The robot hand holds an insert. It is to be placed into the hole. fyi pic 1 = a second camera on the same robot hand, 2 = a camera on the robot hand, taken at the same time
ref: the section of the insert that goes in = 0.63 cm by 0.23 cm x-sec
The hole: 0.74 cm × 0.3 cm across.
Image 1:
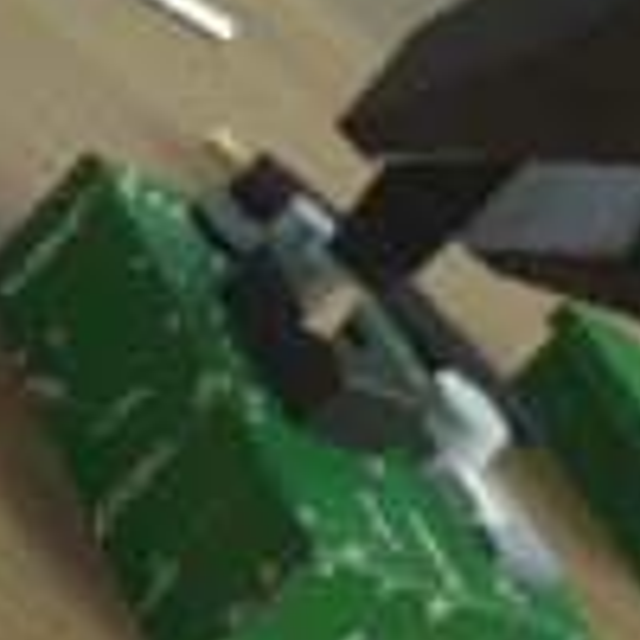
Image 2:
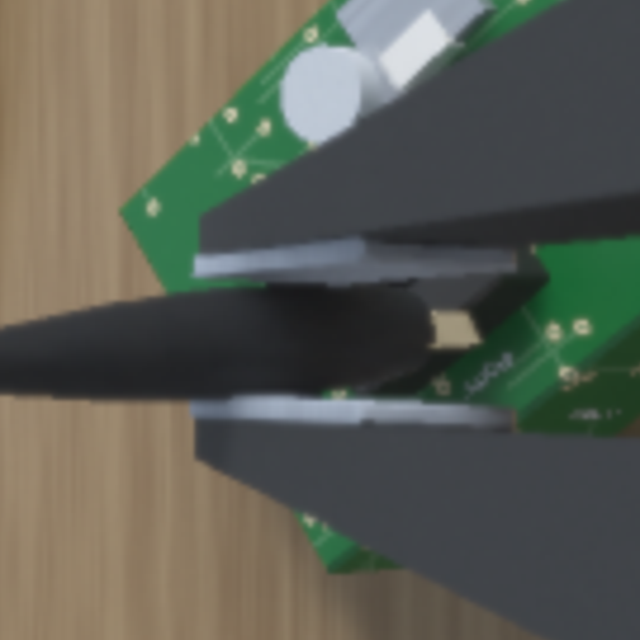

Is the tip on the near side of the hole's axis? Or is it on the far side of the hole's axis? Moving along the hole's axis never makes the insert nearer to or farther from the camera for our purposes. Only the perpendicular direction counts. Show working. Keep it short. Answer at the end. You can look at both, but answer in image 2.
Image 2: tip at [444, 327], hole at [388, 280]
Image 1: tip at [315, 319], hole at [346, 322]
Let g be the gap along the axis, d the offset away from image 2's camera, and s the offset downward in image 2
s ≈ 3.4 mm
In image 2 it looks -3.9 mm out along the axis: 0.59 g + 0.8 d - 0.01 s = -3.9
In image 1 it looks -1.6 mm out along the axis: 0.95 g + 0.3 d - 0.09 s = -1.6
Solving: g = 0.2 mm, d = -5.0 mm
Final answer: Near side
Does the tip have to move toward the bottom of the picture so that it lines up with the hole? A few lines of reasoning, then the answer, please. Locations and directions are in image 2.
Tip at [444, 327], hole at [388, 280]
Gap along the axis ≈ 0.3 mm
Pushed straight in, it lands at [447, 327]
Its miss has a component of 45.7 px toward the bottom of the picture
Scale that way ≈ 13.62 px/mm
Offset = 45.7 / 13.62 = 3.4 mm
Final answer: No
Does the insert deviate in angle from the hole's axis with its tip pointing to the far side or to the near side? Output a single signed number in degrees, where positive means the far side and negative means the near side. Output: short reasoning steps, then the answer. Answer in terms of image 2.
If it were straight, the insert would be seen about 35° from end-on
It's seen about 37° from end-on
Its tail end leans 37 - 35 = 2° to the far side, so its tip points to the near side
Final answer: -2
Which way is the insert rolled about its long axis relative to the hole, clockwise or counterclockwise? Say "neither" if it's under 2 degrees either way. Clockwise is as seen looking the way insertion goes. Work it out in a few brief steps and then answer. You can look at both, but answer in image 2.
Across its tip, its midline runs from [444, 311] to [445, 342]
Matched to the hole, that would run from [436, 314] to [453, 340]
So it's rolled about 36° clockwise
Final answer: Clockwise
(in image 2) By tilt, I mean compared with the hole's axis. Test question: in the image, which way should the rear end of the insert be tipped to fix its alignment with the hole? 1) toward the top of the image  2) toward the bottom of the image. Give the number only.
1
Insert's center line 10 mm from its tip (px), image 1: [396, 226]
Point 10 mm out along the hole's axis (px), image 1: [431, 236]
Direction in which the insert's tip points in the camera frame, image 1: [-0.57, 0.76, 0.31]
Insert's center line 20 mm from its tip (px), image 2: [259, 341]
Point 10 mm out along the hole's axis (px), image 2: [301, 278]
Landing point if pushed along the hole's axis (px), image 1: [312, 321]
